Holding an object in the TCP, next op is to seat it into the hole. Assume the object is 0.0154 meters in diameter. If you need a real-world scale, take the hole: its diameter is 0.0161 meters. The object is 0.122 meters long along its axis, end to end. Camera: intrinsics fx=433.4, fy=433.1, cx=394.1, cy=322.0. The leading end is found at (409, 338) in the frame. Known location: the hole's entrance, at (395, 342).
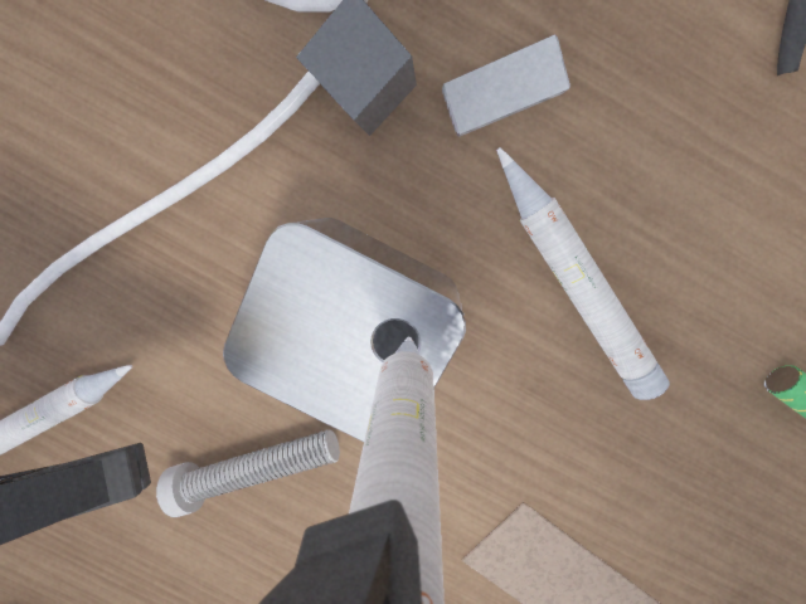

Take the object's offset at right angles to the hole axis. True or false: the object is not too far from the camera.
True
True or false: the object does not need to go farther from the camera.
False
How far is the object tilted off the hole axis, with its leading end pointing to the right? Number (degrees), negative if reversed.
-2.5
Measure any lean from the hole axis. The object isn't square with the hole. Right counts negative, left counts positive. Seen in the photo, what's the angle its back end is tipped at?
-2.5°
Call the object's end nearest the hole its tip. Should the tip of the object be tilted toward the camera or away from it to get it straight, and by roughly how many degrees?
Away from the camera, 4.1°
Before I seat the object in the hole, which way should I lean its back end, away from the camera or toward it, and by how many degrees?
Toward the camera, by 4.1 degrees.
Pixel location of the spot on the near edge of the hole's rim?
(400, 321)
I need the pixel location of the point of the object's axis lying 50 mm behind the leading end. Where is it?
(402, 419)
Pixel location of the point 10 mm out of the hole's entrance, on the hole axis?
(392, 352)
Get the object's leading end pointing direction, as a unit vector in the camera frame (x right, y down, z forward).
[0.06, -0.34, 0.94]
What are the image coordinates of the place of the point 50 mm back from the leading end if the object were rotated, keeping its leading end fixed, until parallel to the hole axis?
(396, 404)
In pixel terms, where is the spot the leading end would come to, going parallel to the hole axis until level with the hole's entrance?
(409, 338)
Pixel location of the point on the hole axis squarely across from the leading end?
(395, 343)
